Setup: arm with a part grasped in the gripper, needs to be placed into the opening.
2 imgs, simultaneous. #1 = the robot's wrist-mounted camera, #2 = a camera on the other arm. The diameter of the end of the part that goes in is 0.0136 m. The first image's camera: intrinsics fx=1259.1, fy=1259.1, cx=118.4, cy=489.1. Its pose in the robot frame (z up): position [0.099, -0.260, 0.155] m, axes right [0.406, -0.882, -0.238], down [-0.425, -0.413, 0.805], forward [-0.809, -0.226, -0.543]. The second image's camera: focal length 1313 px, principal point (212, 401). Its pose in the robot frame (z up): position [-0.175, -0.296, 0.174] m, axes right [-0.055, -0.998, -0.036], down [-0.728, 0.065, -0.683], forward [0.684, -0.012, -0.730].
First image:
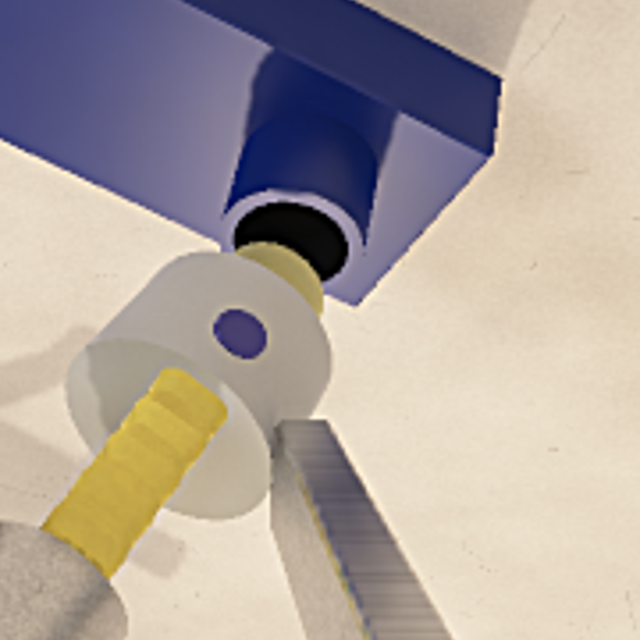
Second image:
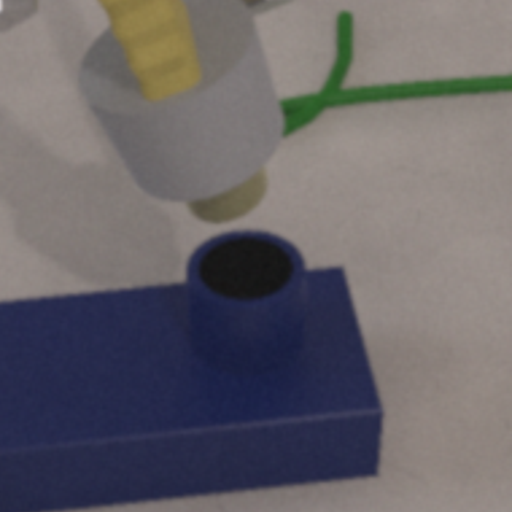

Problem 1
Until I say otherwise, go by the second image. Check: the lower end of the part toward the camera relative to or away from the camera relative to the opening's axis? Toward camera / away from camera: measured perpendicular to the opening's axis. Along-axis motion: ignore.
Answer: away

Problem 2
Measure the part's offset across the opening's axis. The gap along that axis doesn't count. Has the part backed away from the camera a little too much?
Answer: Yes

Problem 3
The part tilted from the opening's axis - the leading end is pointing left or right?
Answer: right

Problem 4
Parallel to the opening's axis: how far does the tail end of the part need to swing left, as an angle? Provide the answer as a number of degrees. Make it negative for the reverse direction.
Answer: -17

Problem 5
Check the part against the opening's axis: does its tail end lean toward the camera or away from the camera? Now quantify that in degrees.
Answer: toward, 4°

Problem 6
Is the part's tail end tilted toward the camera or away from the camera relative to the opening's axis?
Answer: toward

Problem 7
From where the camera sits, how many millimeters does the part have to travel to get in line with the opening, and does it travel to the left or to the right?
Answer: 2.4 mm, to the right
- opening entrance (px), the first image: (290, 246)
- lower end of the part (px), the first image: (276, 286)
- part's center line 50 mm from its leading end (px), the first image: (65, 566)
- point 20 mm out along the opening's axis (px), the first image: (264, 358)
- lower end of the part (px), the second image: (228, 193)
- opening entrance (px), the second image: (245, 268)
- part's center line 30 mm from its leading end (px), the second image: (161, 42)
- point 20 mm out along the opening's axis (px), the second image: (243, 168)
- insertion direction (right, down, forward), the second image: [0.04, 0.68, 0.73]
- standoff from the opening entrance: 12.1 mm
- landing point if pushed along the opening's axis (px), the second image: (230, 252)
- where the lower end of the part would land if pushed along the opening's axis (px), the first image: (292, 219)

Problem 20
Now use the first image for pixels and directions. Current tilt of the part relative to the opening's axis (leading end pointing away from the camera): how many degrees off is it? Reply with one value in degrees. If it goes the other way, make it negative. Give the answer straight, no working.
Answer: 4

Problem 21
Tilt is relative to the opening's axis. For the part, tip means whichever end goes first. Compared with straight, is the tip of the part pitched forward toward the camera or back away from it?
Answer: The tip is pitched back away from the camera.
